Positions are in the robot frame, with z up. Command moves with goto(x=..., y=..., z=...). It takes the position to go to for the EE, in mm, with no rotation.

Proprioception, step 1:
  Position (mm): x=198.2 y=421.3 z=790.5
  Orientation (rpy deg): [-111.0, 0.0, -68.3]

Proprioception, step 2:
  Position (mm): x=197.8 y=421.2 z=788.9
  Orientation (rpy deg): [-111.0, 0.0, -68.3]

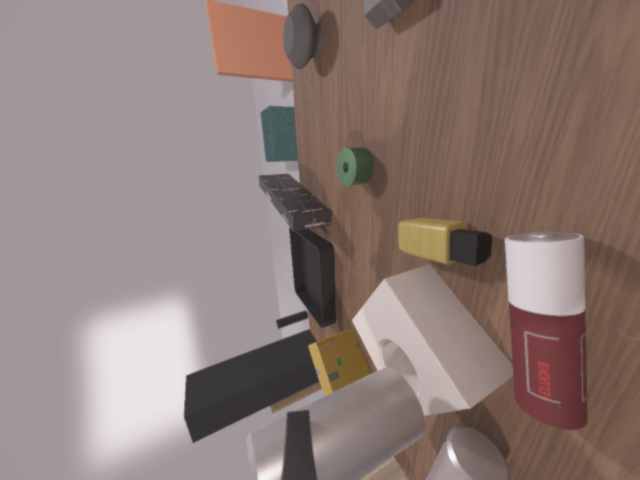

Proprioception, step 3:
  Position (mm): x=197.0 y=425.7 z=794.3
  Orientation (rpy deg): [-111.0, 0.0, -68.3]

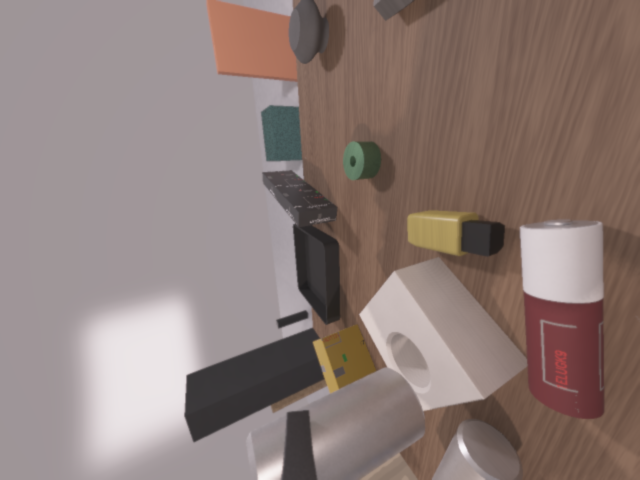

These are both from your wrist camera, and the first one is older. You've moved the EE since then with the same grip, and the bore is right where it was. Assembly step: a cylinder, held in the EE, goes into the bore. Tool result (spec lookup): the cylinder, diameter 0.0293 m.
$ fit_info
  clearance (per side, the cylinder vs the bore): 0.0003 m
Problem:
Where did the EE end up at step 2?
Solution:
x=197.8 y=421.2 z=788.9
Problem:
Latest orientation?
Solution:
[-111.0, 0.0, -68.3]
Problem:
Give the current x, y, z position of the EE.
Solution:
x=197.0 y=425.7 z=794.3
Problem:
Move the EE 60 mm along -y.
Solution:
goto(x=197.0, y=365.7, z=794.3)
